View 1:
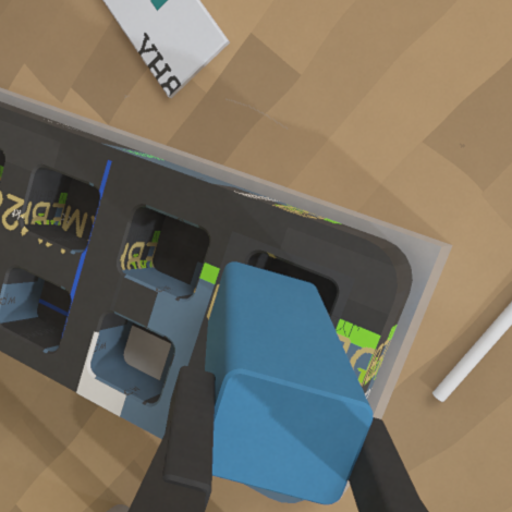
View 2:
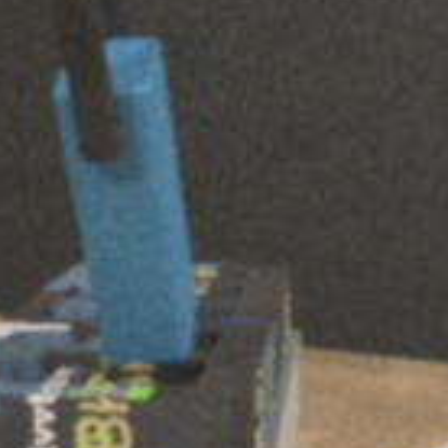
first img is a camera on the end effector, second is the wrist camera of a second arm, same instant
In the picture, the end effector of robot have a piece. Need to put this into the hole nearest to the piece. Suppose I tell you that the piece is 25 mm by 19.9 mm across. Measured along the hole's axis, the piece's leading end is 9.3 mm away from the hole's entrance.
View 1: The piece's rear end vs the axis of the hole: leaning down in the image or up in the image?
down

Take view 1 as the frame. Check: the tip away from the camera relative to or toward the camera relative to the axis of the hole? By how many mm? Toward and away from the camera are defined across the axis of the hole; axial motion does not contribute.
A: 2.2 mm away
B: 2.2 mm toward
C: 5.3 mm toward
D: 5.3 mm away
A

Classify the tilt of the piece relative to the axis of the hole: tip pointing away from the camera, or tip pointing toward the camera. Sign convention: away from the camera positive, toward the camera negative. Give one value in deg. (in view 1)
20

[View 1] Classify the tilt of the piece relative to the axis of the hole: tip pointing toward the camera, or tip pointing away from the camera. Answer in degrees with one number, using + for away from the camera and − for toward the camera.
20
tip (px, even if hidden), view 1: [262, 307]
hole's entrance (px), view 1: [281, 302]
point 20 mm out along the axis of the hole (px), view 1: [254, 310]
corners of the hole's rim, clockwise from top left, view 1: [251, 249], [340, 284], [312, 358], [227, 320]
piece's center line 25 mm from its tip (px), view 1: [267, 341]
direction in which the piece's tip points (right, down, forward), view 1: [0.02, -0.29, 0.96]
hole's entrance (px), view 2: [155, 370]
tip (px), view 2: [151, 330]
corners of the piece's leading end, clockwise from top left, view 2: [118, 302], [194, 299], [187, 359], [106, 363]
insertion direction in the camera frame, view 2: [0.00, 0.99, 0.17]
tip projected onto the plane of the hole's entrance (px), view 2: [152, 368]
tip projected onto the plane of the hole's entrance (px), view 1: [274, 303]
